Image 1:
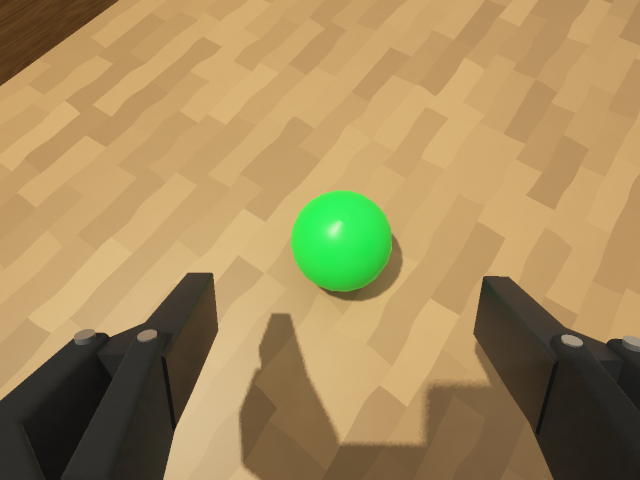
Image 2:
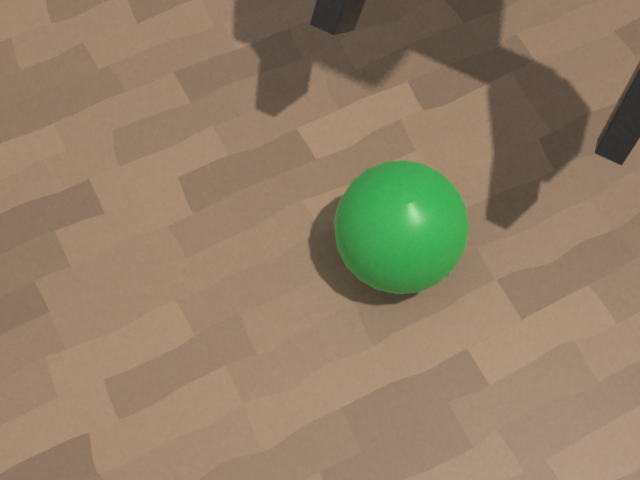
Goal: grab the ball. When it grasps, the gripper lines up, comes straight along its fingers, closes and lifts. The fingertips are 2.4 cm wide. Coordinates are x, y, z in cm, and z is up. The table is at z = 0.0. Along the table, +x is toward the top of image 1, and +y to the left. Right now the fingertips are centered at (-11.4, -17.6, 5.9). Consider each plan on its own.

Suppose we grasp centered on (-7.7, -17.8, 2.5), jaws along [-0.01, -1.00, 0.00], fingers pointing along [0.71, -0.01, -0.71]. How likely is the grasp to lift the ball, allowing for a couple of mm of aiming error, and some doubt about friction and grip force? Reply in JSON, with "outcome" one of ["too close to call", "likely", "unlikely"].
{"outcome": "likely"}

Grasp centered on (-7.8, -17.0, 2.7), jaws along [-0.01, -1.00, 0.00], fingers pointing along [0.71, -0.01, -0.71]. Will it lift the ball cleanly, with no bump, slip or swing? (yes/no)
yes

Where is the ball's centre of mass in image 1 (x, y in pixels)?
(341, 240)

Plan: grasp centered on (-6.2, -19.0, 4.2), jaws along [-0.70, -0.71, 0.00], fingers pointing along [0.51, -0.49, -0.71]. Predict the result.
It slips out of the fingers as they lift.

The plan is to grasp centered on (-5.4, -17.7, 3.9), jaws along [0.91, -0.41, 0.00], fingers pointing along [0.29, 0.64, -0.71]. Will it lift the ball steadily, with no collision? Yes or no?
Yes

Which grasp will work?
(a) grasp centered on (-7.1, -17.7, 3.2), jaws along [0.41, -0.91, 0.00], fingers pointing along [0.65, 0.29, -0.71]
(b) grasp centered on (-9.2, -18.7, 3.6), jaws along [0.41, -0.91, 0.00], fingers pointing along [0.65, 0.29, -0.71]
(a)

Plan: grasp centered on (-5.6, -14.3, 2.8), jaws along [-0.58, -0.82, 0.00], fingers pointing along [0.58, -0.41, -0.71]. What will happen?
A finger hits the ball on the way in.

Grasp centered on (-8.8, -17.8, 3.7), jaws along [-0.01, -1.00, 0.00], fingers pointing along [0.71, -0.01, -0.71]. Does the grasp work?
No.

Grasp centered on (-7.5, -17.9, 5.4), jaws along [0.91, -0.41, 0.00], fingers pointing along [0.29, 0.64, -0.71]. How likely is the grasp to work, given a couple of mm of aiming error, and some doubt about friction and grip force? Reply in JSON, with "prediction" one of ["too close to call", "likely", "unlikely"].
{"prediction": "unlikely"}

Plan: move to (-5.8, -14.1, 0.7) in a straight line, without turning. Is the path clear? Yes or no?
No
